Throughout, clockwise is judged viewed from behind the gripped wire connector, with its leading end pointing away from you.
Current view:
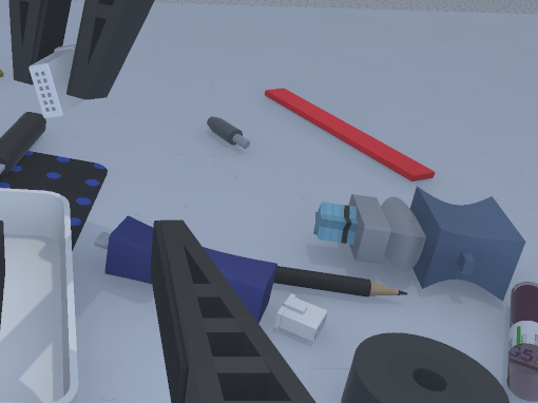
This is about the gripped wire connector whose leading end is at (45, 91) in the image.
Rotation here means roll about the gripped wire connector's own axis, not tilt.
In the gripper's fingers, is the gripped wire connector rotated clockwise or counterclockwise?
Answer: Clockwise
